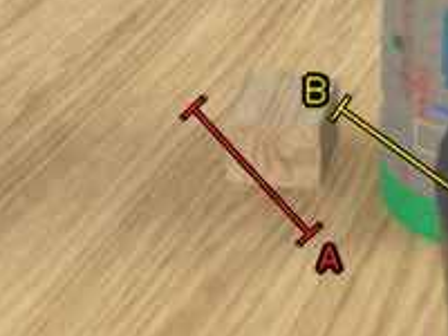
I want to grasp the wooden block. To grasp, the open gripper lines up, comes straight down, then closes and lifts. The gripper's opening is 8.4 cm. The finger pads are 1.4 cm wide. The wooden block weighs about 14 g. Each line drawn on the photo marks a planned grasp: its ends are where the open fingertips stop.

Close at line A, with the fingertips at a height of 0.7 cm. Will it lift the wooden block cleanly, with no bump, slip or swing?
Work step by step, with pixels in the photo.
Open fingertips: (193, 108) and (309, 234)
Way in: clear.
The fingers overlap it by 1.7 cm from their tips.
They meet a corner or a slope.
That's too steep for friction to hold.
Answer: No.
